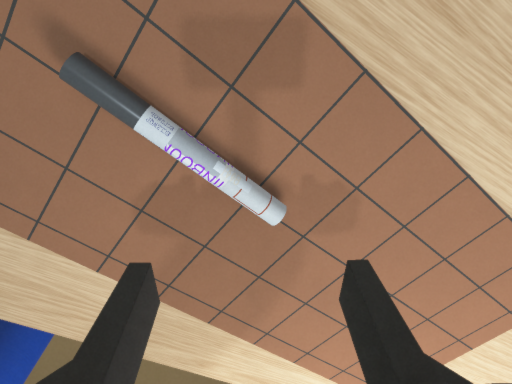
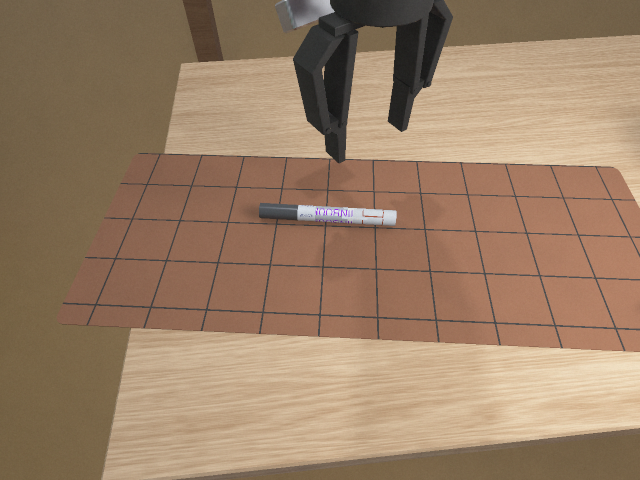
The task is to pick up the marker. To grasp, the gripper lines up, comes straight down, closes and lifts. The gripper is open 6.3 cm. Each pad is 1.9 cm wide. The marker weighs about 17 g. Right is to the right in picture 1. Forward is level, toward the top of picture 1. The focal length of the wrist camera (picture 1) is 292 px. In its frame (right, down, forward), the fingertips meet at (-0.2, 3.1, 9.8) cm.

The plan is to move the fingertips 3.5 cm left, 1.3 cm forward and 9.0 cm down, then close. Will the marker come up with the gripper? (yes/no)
yes

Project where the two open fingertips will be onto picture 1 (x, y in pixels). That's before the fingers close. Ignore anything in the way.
(134, 148) and (243, 148)

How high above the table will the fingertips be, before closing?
0.6 cm

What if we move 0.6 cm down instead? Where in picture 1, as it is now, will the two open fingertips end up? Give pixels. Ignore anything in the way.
(160, 271) and (338, 268)

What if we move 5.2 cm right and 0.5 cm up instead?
(312, 292) and (502, 289)

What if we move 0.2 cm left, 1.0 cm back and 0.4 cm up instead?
(153, 312) and (336, 309)

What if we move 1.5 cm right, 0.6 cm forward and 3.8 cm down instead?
(211, 207) and (354, 206)

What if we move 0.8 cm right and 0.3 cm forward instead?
(179, 277) and (368, 274)

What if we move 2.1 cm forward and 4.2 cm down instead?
(174, 171) and (322, 170)

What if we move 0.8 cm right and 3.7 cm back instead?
(192, 349) and (348, 346)
